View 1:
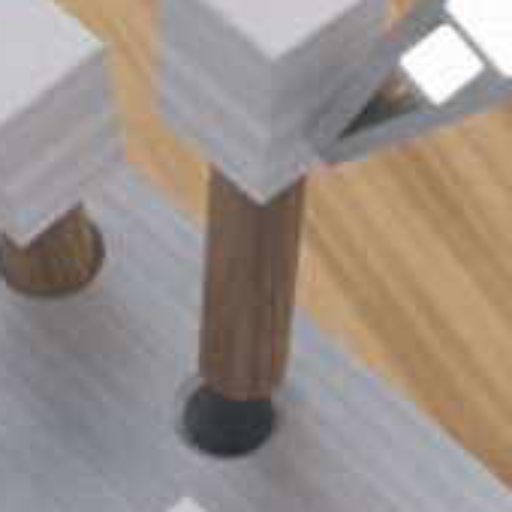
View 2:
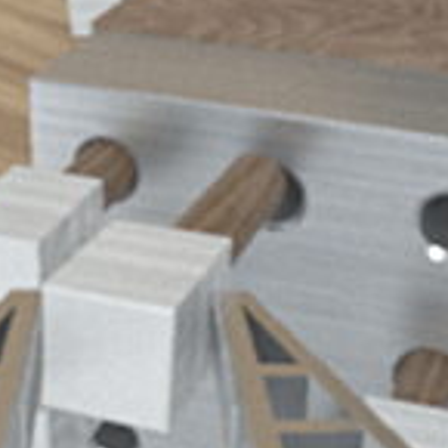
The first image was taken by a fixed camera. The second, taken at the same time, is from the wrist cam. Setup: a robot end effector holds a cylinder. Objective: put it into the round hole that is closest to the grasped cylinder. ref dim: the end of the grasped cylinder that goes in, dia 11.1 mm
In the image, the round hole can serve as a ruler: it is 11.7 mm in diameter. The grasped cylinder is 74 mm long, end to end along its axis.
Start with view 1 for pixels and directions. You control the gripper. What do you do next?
Swing the cylinder's tail end 7.0° to the left and 2.6° nearer to the camera, pivoting on its tip. Move the cylinder 3 mm to the left and 4 mm nearer to the camera. Then slide it straight in.

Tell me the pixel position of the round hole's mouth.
(228, 411)

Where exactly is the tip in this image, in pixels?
(242, 361)

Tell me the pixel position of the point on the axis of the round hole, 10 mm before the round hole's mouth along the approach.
(222, 371)

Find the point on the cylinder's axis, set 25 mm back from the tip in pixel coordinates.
(252, 244)

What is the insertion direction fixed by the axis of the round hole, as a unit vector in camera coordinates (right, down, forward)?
[0.02, 0.50, 0.86]

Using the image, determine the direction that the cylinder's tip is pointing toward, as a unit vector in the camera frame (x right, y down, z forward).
[-0.09, 0.55, 0.83]

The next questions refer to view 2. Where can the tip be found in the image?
(255, 182)

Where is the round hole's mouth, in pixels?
(271, 197)

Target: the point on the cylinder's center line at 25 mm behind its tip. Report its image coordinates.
(217, 228)

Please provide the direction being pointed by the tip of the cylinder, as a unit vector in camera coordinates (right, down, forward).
[0.35, -0.25, 0.90]

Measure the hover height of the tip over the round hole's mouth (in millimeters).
4

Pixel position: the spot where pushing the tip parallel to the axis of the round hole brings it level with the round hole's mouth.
(262, 173)

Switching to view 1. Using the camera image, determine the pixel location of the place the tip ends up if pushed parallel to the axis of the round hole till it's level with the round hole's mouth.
(245, 378)
